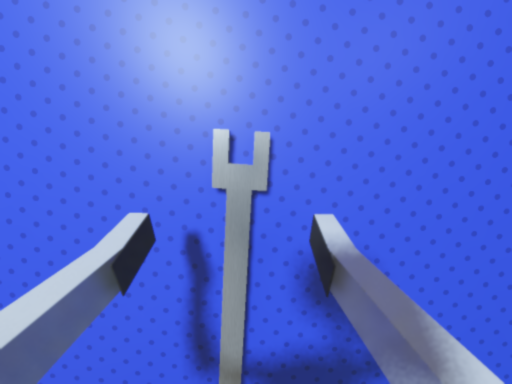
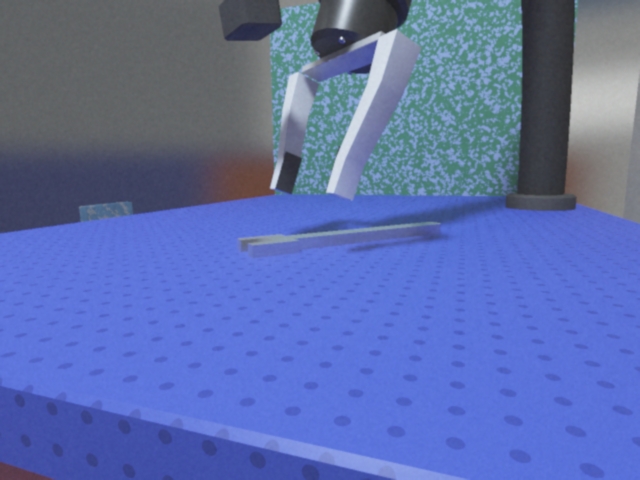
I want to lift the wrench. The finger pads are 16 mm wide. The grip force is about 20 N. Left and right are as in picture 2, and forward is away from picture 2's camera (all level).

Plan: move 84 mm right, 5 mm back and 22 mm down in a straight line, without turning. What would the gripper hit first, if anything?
Nothing
